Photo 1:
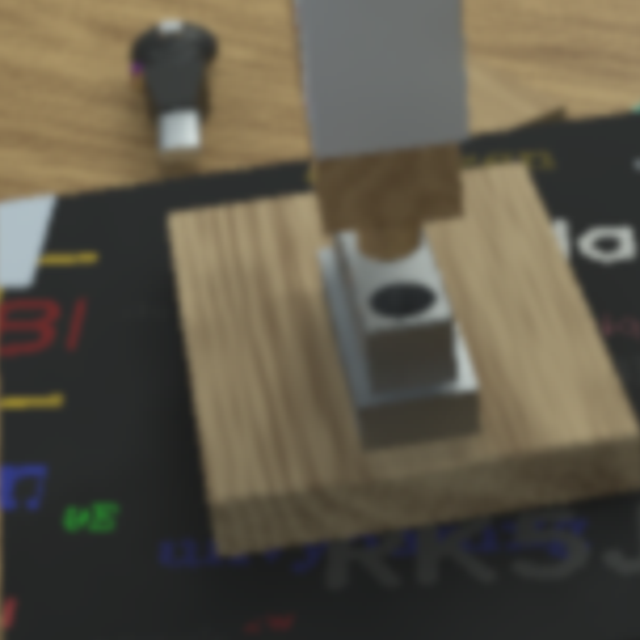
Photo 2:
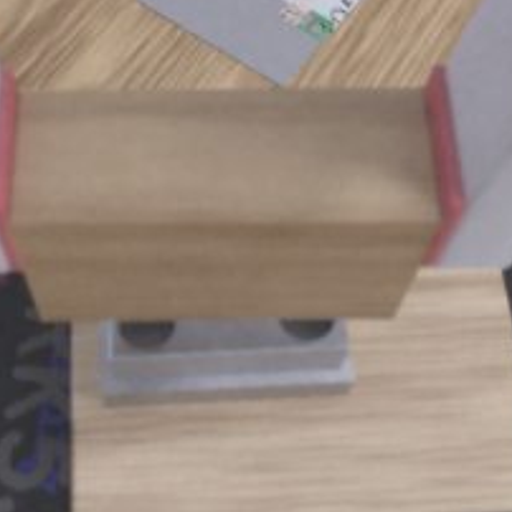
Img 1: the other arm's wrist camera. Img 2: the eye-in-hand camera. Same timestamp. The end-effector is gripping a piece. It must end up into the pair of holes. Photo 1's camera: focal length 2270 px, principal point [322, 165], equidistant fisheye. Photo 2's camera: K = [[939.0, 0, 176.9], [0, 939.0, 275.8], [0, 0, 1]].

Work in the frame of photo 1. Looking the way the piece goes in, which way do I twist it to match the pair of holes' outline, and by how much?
Counterclockwise, 3°
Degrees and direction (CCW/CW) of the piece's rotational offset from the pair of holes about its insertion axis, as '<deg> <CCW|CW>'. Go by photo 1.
3 CW
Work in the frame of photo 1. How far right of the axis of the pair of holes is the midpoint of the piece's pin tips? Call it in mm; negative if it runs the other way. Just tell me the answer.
-0.3
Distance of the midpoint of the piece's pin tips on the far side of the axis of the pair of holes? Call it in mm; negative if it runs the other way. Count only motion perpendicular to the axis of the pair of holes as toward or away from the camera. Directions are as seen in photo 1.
-2.1
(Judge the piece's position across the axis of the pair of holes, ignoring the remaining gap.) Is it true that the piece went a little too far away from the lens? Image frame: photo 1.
No
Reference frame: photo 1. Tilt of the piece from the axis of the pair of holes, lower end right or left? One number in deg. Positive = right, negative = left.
0
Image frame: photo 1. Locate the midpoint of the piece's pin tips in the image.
[380, 199]
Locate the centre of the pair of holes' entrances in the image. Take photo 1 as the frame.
[387, 252]
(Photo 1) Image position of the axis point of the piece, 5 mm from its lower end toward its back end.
[377, 164]
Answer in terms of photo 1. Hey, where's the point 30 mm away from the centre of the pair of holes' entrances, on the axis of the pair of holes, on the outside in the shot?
[368, 41]
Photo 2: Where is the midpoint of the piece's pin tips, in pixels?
[214, 289]
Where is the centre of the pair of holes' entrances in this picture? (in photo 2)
[226, 317]
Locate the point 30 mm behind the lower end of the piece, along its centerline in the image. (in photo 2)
[221, 176]
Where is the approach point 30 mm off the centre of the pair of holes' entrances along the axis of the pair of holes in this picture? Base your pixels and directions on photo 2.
[236, 219]
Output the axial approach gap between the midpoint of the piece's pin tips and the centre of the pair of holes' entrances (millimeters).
9.0 mm
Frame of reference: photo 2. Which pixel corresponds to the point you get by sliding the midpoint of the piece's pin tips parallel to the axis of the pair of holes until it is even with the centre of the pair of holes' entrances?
[212, 315]
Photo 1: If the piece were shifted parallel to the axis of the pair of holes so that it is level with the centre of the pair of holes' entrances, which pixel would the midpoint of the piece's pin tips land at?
[386, 260]
